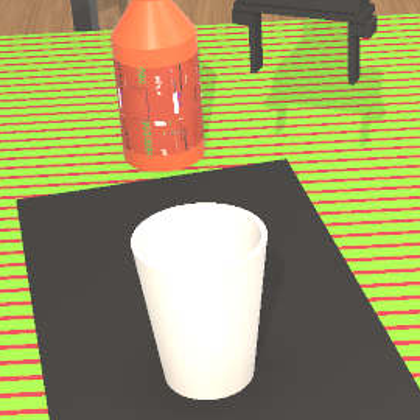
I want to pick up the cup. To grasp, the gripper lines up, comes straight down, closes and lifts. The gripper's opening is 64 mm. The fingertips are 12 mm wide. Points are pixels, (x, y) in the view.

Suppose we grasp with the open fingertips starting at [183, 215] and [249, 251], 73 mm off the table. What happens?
A finger hits the cup on the way in.
